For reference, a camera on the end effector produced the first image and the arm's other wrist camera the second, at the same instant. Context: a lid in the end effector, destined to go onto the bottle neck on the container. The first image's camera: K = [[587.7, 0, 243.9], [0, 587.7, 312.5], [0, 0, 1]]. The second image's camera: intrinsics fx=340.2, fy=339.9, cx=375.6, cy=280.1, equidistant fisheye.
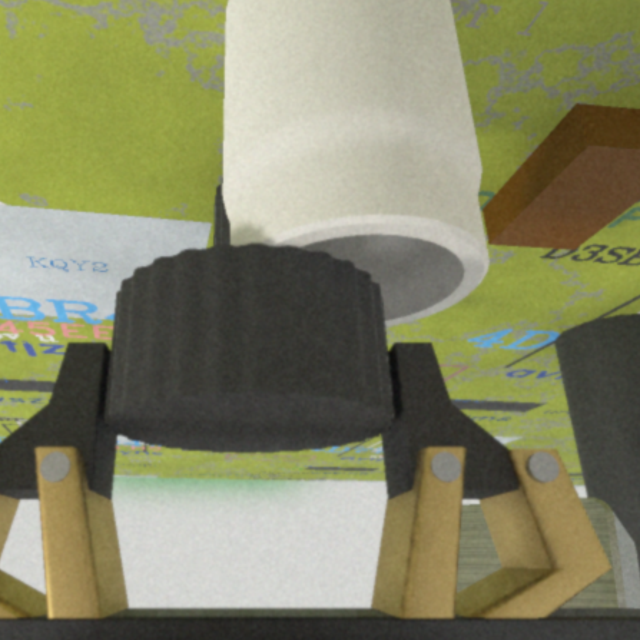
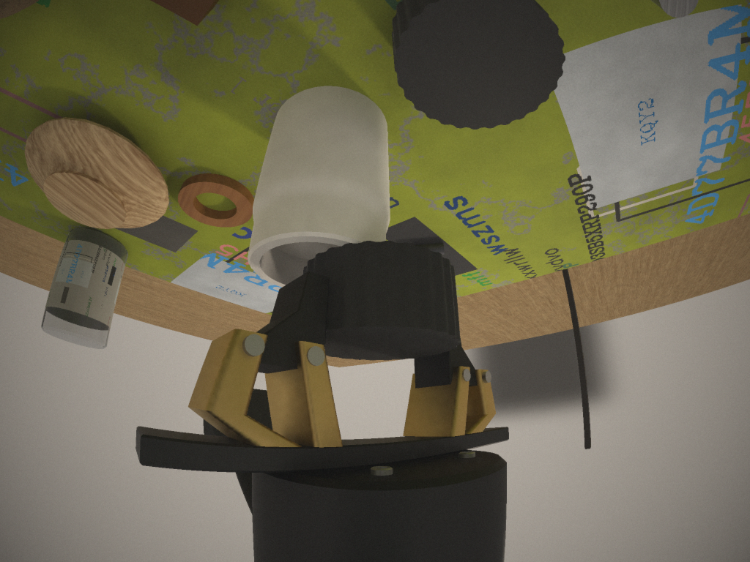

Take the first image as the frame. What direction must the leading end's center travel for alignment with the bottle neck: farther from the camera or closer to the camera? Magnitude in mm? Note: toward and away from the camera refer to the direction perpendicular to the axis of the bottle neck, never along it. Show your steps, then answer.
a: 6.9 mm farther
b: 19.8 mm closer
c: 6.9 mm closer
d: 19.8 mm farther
The first image: leading end at (249, 307), bottle neck at (355, 287)
The second image: leading end at (378, 277), bottle neck at (316, 270)
Let g be the gap along the axis, d the offset away from the first image's camera, and s the offset to the right in the first image
s ≈ -19.8 mm
In the first image it looks 2.2 mm out along the axis: 0.91 g + 0.42 d + 0.04 s = 2.2
In the second image it looks 0.9 mm out along the axis: 0.91 g - 0.37 d - 0.17 s = 0.9
Solving: g = 0.1 mm, d = 6.9 mm
Answer: c
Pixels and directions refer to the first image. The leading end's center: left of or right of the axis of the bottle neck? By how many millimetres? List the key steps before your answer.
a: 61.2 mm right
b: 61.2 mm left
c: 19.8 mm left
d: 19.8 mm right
Leading end at (249, 307), bottle neck at (355, 287)
Gap along the axis ≈ 0.1 mm
Pushed straight on, it lands at (249, 307)
Its miss has a component of 107.1 px left
Scale that way ≈ 5.4 px/mm
Offset = 107.1 / 5.4 = 19.8 mm
Answer: c
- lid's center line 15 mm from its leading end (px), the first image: (249, 383)
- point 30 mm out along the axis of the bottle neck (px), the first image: (369, 457)
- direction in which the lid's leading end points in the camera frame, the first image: [0.00, -0.92, 0.39]
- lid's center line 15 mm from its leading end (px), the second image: (379, 321)
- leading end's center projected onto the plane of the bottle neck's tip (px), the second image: (378, 277)
